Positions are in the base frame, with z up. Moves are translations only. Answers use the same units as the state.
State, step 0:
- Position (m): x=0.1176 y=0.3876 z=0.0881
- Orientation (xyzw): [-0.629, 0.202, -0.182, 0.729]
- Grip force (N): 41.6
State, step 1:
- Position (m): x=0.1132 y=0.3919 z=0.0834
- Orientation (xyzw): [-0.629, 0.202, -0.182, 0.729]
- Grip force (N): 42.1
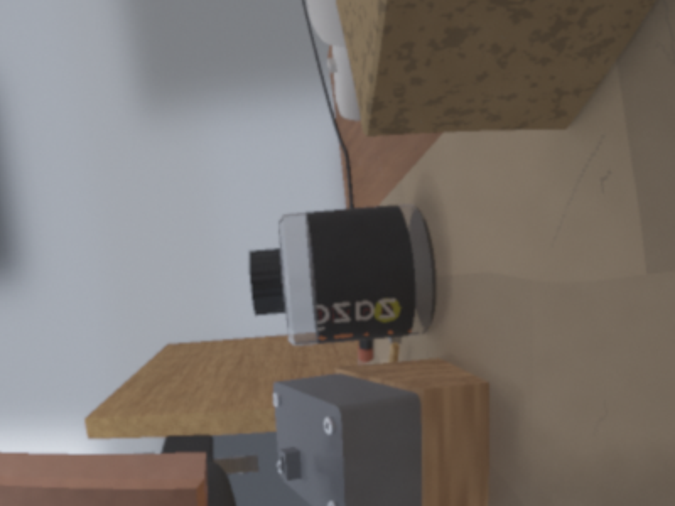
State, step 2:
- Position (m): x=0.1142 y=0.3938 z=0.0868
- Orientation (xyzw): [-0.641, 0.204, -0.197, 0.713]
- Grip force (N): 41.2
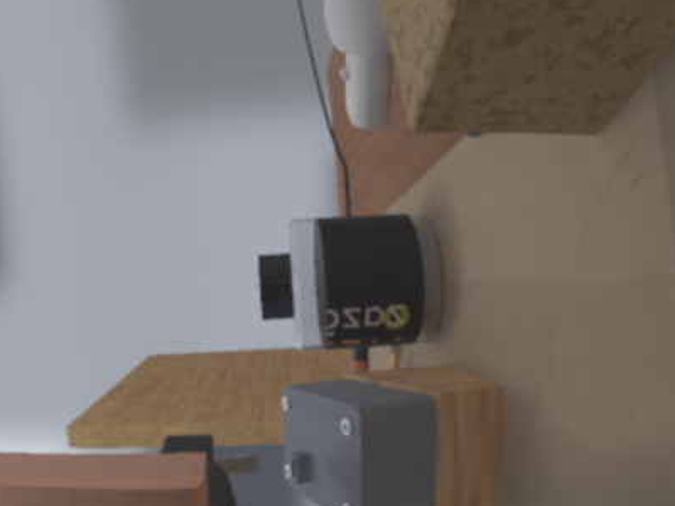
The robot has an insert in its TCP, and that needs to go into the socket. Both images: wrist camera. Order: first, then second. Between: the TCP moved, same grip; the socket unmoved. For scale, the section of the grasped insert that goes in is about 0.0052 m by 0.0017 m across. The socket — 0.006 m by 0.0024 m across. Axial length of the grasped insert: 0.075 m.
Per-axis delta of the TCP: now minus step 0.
x=-0.0034 y=0.0062 z=-0.0013
